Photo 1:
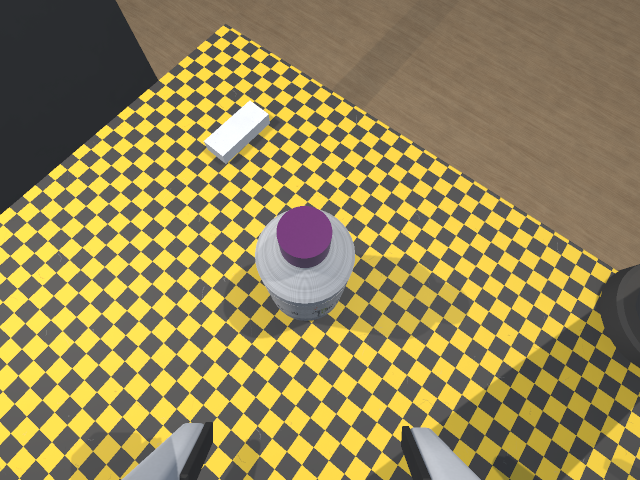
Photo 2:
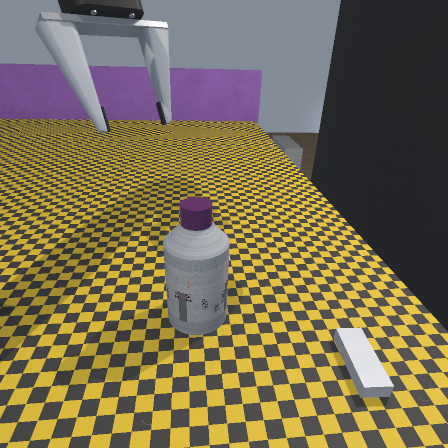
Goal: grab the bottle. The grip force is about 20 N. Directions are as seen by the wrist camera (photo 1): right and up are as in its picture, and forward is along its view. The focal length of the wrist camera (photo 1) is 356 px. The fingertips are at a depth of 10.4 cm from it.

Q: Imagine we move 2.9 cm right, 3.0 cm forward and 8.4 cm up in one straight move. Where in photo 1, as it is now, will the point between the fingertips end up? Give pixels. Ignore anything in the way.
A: (387, 166)

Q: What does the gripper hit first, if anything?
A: Nothing

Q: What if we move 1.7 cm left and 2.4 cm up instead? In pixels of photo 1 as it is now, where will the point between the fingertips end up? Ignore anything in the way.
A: (249, 352)

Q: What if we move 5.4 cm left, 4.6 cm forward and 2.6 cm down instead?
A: (183, 436)

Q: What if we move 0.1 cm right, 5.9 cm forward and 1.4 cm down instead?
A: (313, 394)

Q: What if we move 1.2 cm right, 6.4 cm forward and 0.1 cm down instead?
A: (337, 362)
